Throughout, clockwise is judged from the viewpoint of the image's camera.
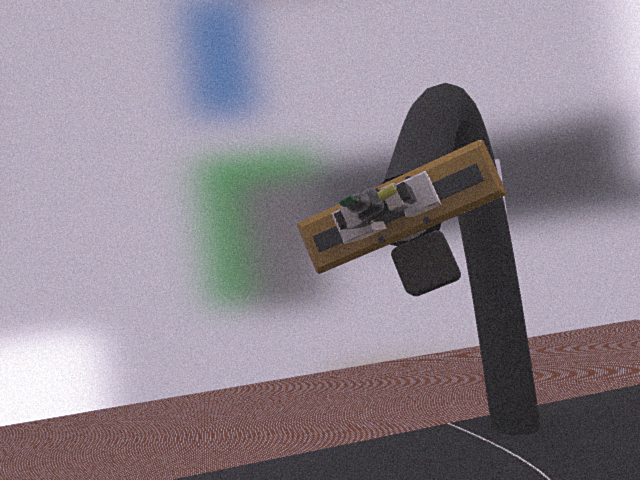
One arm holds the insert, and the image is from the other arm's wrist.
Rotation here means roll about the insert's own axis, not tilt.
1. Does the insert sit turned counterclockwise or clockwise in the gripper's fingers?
counterclockwise
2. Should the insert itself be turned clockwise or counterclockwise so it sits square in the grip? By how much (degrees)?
clockwise, 7°
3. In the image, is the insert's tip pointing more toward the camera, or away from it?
toward
